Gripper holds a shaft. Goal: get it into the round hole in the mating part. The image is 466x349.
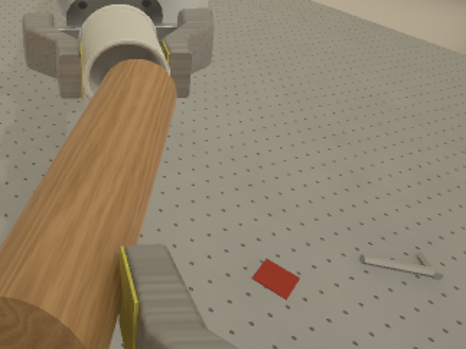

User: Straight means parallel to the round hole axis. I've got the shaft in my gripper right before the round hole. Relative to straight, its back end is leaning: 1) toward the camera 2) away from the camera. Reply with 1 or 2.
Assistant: 1
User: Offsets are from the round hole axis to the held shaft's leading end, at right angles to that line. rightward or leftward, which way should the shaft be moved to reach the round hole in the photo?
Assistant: leftward
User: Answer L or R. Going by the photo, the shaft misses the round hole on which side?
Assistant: R
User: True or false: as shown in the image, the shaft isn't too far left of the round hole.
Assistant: True
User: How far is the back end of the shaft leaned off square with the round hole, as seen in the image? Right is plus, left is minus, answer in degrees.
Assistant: -16°
